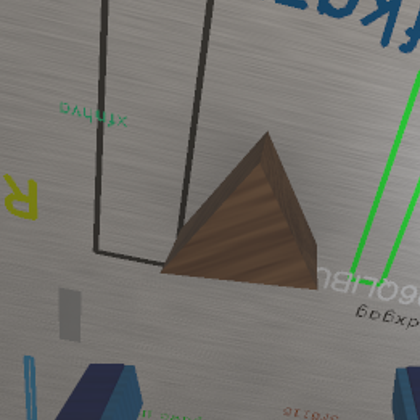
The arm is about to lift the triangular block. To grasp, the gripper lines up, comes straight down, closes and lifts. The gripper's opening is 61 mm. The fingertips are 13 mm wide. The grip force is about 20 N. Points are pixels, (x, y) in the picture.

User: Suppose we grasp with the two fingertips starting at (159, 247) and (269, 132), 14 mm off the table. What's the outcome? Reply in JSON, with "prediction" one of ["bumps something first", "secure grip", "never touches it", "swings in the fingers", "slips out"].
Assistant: {"prediction": "secure grip"}
